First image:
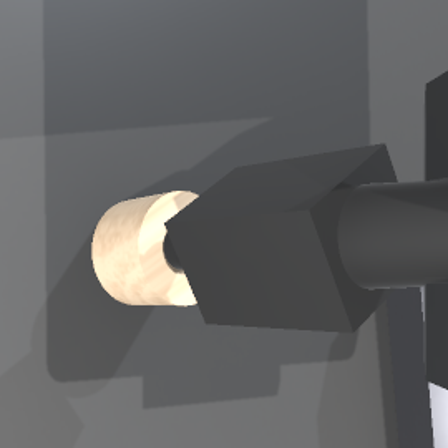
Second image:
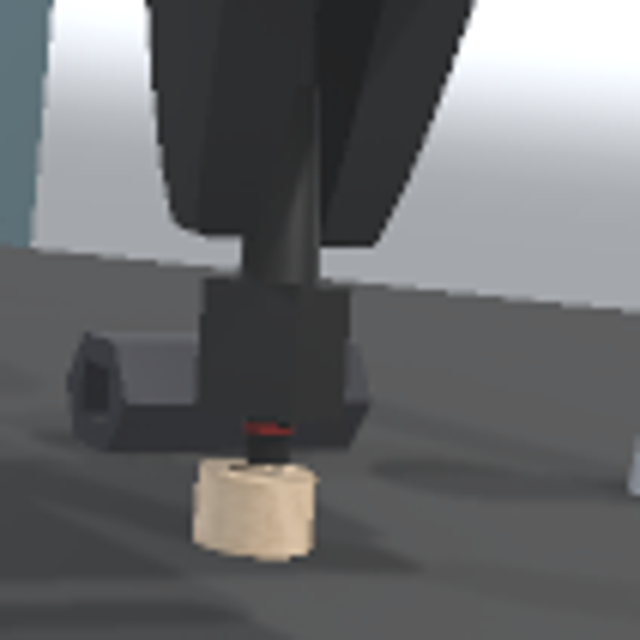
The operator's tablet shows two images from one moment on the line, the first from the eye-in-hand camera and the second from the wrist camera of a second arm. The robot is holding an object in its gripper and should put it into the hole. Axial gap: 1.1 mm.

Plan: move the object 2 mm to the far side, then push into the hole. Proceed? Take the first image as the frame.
Not yet. Tilt the object's tail end 4.8° to the near side, pivoting on its leading end. Then make that move, and guide it straight in.
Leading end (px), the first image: [179, 246]
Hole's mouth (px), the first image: [184, 248]
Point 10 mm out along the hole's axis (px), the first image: [269, 240]
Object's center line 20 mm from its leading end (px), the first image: [398, 235]
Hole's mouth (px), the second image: [257, 470]
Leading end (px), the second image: [266, 463]
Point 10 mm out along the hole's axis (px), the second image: [266, 371]
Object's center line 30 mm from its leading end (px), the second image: [285, 163]
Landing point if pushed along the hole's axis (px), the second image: [265, 474]
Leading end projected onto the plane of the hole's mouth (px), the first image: [171, 247]
